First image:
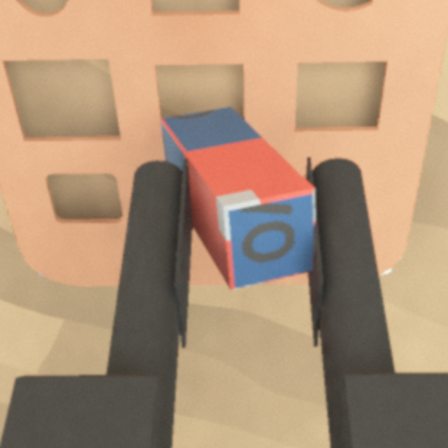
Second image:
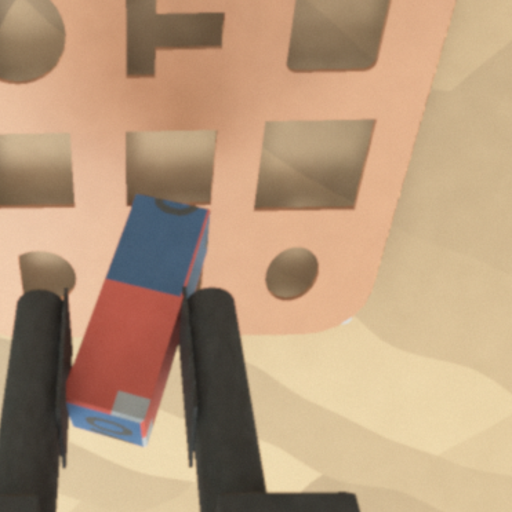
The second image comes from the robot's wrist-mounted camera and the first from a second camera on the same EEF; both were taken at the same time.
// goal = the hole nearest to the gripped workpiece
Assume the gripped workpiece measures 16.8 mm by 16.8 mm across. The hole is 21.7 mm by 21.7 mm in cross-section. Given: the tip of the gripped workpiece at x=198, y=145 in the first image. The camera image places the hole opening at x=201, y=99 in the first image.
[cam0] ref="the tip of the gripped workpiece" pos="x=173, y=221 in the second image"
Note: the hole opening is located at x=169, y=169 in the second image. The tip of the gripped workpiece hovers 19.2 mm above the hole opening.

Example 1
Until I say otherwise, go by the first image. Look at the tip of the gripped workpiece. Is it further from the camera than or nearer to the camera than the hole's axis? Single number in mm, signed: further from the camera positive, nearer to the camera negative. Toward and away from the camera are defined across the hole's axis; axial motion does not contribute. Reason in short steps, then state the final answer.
The first image: tip at x=198, y=145, hole at x=201, y=99
The second image: tip at x=173, y=221, hole at x=169, y=169
Let g be the gap along the axis, d the offset away from the first image's camera, and s the offset to the right in the first image
s ≈ -0.1 mm
In the first image it looks 10.7 mm out along the axis: 0.61 g + 0.79 d = 10.7
In the second image it looks 11.6 mm out along the axis: 0.55 g - 0.82 d - 0.17 s = 11.6
Solving: g = 19.2 mm, d = -1.3 mm
=> -1.3

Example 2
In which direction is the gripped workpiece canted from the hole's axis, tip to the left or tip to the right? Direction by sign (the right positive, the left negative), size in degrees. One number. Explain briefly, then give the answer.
Tip at x=198, y=145
50 mm back along its center line: x=271, y=239
If it were straight, that would be at x=188, y=320
The difference has a component of 75.9 px to the right
At about 5.46 px/mm, that's 75.9 / 5.46 = 13.9 mm
Its tail end leans asin(13.9 / 50) = 16° that way, so its tip points to the left
=> -16

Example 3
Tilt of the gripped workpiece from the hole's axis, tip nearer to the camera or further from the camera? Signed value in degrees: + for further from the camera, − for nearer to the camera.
22
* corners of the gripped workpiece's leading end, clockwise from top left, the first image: x=162, y=120, x=227, y=108, x=232, y=169, x=169, y=182
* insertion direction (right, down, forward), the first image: [0.01, -0.69, 0.73]
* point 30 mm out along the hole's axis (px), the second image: x=177, y=246
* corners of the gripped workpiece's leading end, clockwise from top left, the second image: x=139, y=194, x=208, y=208, x=205, y=246, x=142, y=232
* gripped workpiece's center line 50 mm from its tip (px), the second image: x=106, y=421
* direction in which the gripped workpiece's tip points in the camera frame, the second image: [0.31, -0.86, 0.41]
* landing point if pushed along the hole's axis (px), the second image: x=169, y=174
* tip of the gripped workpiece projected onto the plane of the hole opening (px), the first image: x=201, y=95
